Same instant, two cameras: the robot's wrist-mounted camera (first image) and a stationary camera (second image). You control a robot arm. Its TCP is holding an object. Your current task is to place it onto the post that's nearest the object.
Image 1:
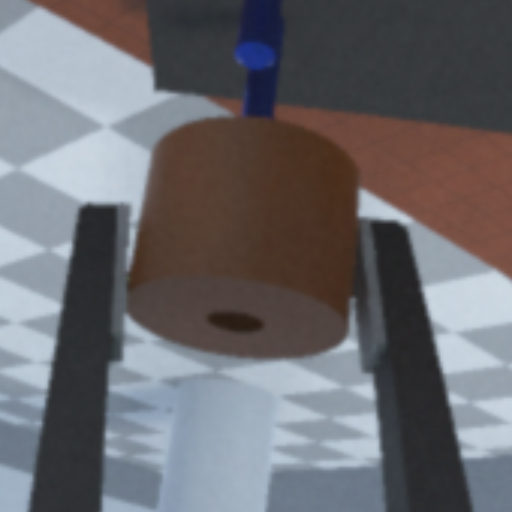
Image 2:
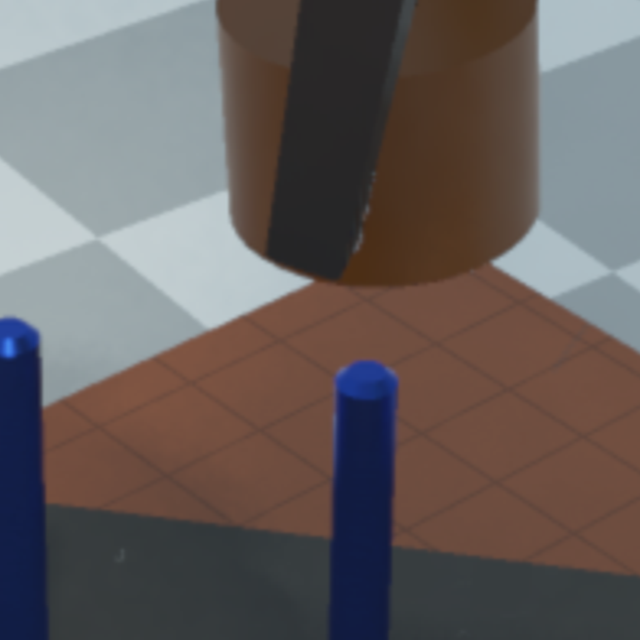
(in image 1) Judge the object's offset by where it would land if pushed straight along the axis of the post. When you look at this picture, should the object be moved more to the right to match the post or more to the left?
left
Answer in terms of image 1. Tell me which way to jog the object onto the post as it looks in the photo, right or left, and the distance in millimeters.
Left, 2.3 millimeters
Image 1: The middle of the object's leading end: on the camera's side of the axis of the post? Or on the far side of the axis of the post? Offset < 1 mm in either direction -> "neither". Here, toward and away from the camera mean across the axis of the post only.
Camera's side
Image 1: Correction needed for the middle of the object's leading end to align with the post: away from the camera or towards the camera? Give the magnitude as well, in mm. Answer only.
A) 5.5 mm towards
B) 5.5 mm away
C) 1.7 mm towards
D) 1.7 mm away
D
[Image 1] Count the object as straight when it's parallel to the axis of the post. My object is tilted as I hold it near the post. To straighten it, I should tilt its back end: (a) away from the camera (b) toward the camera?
b
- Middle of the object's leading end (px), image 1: [255, 172]
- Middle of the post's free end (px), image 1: [254, 61]
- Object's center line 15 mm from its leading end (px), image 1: [241, 275]
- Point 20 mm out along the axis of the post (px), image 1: [238, 175]
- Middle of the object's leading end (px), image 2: [385, 205]
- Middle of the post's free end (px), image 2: [367, 371]
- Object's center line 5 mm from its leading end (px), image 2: [383, 158]
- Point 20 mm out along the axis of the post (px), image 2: [372, 192]
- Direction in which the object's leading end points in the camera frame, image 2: [-0.01, 0.85, 0.53]
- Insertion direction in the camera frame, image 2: [-0.07, 0.84, 0.53]
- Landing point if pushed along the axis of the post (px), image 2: [379, 387]
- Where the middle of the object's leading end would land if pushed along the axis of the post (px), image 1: [270, 56]
